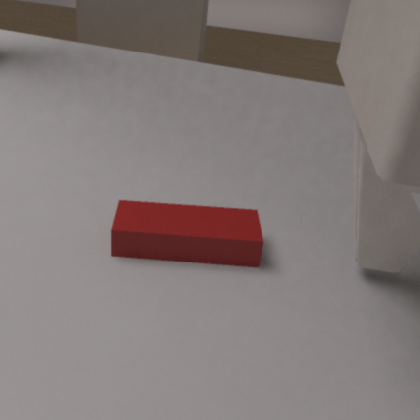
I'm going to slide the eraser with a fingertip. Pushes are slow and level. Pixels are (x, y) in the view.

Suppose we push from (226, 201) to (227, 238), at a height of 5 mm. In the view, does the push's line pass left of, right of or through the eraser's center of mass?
Right of it

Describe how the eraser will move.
It slides, and turns clockwise by about 25° (seen from above).
